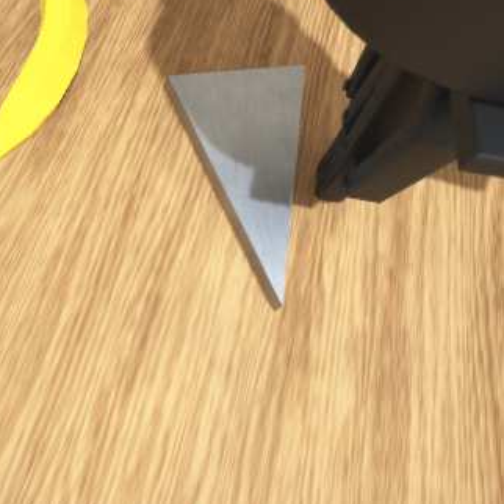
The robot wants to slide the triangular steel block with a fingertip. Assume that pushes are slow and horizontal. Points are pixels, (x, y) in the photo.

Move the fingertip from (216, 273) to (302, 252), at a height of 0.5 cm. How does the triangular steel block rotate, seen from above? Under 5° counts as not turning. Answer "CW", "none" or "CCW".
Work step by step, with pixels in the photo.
In the photo, it goes mostly right.
The center of mass is at (246, 143).
The push's line passes below the center of mass.
Pushing right, below the center of mass, turns it counterclockwise.
Answer: CCW
